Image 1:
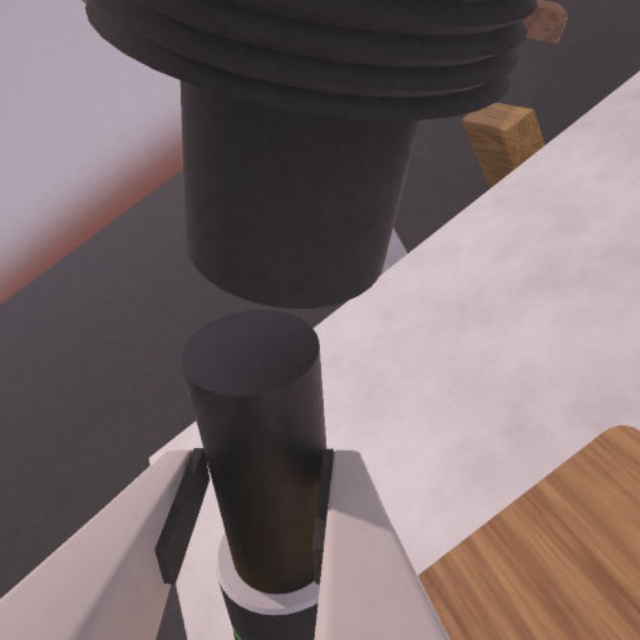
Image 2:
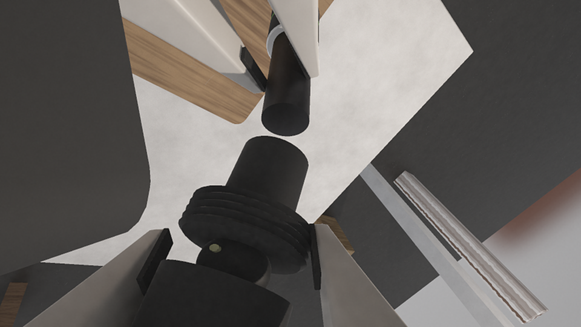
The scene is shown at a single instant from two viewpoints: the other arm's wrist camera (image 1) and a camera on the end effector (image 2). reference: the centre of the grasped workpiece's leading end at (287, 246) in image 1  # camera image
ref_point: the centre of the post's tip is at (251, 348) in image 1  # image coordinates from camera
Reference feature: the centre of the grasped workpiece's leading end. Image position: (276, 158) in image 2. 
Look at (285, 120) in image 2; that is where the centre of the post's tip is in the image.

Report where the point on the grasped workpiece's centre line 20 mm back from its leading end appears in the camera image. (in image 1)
(306, 69)
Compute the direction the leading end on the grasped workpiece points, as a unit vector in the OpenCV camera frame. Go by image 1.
[-0.18, 0.72, 0.67]
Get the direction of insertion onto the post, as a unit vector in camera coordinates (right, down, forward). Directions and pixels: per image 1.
[0.01, 0.79, 0.61]
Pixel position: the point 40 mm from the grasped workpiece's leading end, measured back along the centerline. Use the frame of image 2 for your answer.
(230, 278)
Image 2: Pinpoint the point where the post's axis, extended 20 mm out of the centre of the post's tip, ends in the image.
(280, 170)
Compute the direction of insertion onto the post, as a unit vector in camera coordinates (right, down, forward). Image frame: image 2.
[0.06, -0.82, 0.56]
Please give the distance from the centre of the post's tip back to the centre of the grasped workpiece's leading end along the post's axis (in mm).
10.9 mm
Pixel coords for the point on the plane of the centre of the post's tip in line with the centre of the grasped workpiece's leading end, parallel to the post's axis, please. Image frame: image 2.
(278, 133)
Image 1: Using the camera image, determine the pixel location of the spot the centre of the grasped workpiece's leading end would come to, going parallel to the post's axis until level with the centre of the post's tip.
(295, 322)
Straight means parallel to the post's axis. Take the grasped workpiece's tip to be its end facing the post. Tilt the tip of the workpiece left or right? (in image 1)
Right
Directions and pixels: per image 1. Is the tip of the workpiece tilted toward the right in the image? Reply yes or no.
no
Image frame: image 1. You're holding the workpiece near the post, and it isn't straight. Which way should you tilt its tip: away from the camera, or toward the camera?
toward
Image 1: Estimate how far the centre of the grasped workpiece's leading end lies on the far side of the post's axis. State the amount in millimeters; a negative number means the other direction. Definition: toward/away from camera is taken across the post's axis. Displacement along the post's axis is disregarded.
+4.3
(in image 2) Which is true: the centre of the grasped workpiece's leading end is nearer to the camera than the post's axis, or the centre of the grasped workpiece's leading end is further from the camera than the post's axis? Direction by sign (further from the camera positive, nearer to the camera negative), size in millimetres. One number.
+7.0
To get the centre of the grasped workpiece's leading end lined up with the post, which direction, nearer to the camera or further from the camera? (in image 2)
Nearer
